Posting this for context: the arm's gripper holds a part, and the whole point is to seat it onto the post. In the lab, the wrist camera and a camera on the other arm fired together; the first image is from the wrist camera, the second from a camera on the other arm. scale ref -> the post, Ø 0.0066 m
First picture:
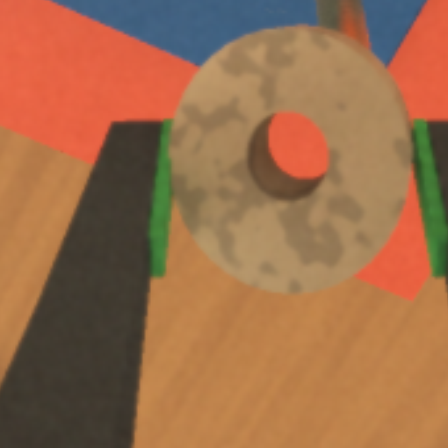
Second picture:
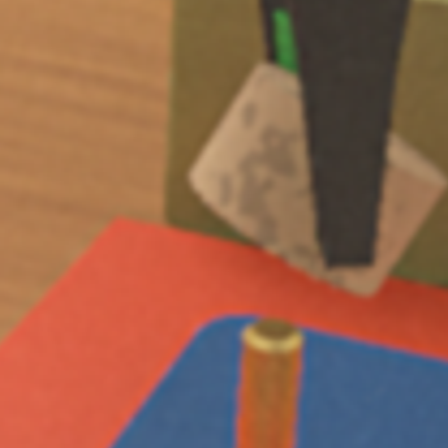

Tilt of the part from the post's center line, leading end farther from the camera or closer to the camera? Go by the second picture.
Closer
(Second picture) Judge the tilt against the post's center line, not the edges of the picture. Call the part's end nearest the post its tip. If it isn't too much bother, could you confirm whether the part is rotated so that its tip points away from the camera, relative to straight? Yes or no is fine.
No
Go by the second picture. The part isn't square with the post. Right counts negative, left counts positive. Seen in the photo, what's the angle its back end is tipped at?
-28°
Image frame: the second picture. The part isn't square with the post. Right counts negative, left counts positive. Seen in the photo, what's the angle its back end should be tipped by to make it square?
28°
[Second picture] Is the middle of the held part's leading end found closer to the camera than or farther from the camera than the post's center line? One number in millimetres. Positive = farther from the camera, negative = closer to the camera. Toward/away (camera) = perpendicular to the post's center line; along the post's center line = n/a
6
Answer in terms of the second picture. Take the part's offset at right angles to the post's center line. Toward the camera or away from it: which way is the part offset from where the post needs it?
Away
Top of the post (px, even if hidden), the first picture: (352, 100)
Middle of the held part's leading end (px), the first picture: (304, 138)
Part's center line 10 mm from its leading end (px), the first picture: (293, 150)
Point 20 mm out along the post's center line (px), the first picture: (368, 221)
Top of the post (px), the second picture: (274, 329)
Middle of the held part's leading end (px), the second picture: (281, 233)
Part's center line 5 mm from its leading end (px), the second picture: (306, 196)
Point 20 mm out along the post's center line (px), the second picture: (286, 166)
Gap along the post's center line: 9 mm
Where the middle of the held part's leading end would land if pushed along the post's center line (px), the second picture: (276, 300)
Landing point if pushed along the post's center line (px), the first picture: (301, 91)
